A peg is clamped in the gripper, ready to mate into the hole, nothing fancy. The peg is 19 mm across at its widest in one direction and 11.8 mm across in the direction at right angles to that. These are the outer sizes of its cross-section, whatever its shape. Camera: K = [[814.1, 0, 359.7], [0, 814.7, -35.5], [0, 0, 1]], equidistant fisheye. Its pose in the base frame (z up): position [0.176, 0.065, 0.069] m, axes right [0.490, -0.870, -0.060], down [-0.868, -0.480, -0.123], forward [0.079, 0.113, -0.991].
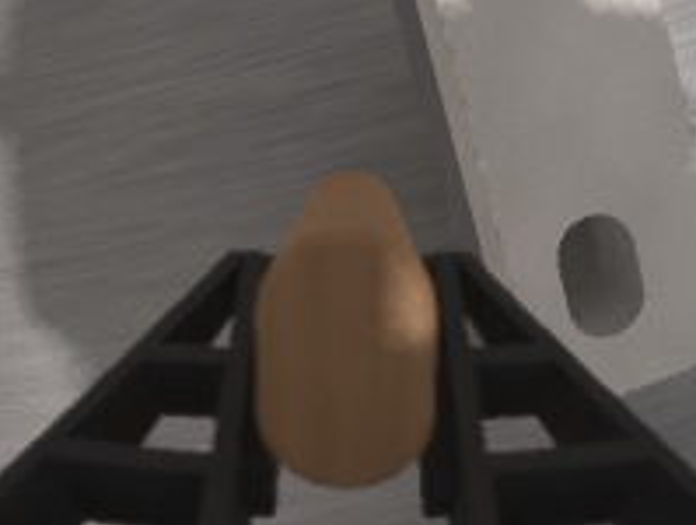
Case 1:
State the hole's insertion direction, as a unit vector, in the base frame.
[-0.05, 0.05, -1.00]

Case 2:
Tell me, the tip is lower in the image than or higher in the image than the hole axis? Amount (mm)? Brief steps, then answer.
Tip at [351, 241], hole at [601, 277]
Gap along the axis ≈ 7.9 mm
Pushed straight in, it lands at [351, 230]
Its miss has a component of 55.8 px up in the image
Scale that way ≈ 6.8 px/mm
Offset = 55.8 / 6.8 = 8.2 mm
So: higher, 8.2 mm

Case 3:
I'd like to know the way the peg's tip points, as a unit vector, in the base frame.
[-0.08, 0.03, -1.00]

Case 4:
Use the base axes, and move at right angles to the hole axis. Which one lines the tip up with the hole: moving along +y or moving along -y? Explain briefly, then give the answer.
Move right ≈ 36.2 mm, along [0.49, -0.87, -0.07]
Move down in the image ≈ 8.2 mm, along [-0.87, -0.49, 0.02]
y: 36.2 × -0.87 + 8.2 × -0.49 = -35.5 mm
So: -y

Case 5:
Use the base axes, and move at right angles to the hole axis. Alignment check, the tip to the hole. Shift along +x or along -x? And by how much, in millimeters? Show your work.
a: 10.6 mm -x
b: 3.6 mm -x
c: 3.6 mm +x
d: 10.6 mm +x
Move right ≈ 36.2 mm, along [0.49, -0.87, -0.07]
Move down in the image ≈ 8.2 mm, along [-0.87, -0.49, 0.02]
x: 36.2 × 0.49 + 8.2 × -0.87 = 10.6 mm
So: d

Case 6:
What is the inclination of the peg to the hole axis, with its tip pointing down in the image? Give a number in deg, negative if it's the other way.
2

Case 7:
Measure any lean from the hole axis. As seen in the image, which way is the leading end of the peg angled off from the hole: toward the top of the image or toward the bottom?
bottom

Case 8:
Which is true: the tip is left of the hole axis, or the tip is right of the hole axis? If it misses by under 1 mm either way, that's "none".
left

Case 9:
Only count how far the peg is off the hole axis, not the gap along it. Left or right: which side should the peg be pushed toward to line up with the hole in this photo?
right

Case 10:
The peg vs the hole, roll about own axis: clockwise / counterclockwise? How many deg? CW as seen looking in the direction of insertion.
clockwise, 15°

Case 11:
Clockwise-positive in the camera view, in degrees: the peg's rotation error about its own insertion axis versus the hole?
15°
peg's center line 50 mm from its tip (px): [346, 352]
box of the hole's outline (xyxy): [556, 215, 644, 336]
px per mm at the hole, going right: 6.5
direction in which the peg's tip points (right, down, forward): [0.00, 0.18, 0.98]
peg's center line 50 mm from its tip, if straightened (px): [352, 376]
